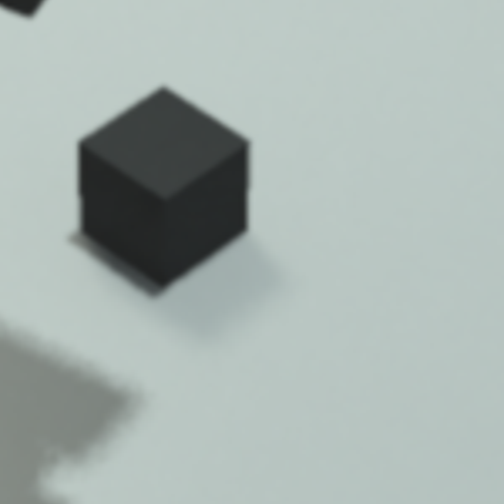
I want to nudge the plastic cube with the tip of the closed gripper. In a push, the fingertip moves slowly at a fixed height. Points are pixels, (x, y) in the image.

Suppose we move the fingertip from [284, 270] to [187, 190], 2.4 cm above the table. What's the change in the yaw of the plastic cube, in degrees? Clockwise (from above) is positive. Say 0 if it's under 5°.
0
